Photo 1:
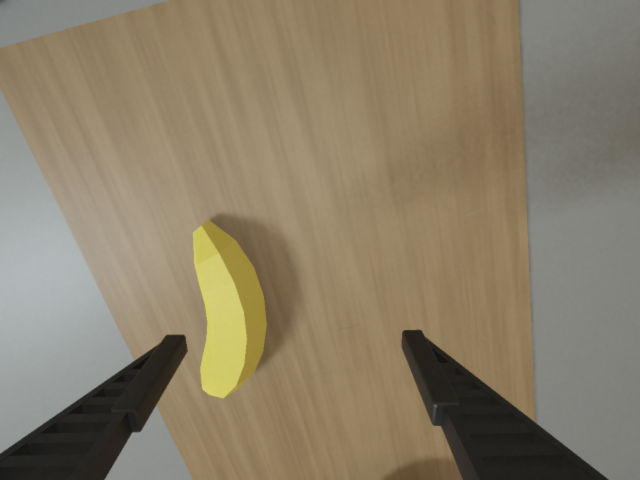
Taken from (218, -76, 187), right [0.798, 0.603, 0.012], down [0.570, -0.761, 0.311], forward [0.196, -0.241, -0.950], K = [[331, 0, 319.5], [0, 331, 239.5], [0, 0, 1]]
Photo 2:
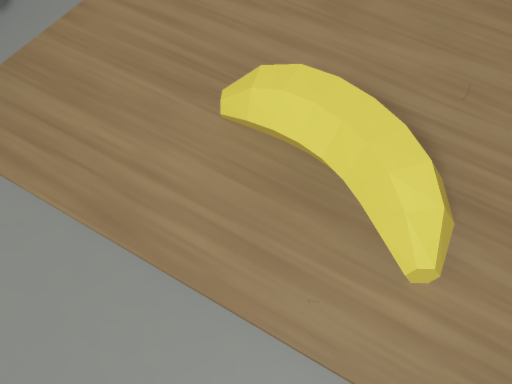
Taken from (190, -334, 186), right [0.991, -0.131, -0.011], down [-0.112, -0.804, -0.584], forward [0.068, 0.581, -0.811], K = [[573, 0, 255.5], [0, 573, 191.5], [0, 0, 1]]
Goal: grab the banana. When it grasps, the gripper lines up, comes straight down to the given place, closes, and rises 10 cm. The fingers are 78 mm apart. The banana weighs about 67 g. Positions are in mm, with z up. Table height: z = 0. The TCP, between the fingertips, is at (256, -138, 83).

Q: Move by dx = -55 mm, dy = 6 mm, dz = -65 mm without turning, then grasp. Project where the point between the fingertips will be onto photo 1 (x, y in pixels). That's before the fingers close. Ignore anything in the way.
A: (222, 202)

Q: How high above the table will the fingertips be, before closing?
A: 19 mm

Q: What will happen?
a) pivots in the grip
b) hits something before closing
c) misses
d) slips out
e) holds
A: c
